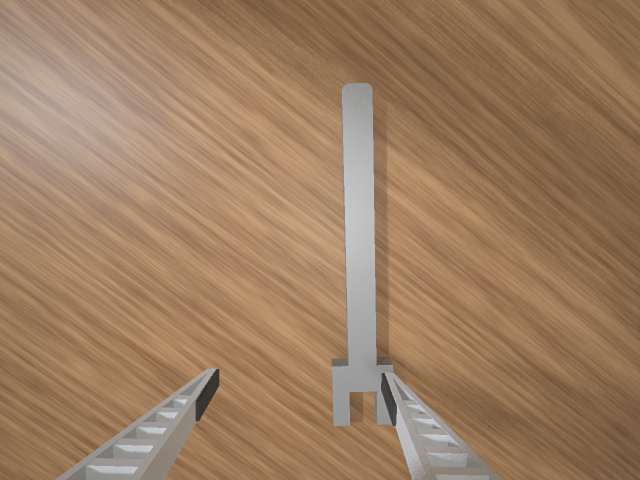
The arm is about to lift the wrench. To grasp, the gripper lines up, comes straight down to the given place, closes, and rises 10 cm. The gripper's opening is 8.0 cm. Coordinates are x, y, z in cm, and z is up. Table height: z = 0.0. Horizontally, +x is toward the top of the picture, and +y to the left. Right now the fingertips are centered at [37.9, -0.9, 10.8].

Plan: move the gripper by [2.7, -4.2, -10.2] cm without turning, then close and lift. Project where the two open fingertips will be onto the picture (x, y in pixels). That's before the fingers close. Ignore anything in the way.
[310, 277] and [409, 279]

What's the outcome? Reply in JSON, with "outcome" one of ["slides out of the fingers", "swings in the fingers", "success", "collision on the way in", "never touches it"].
{"outcome": "success"}

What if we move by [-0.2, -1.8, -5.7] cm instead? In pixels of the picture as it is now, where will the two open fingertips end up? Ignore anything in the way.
[272, 334] and [391, 337]
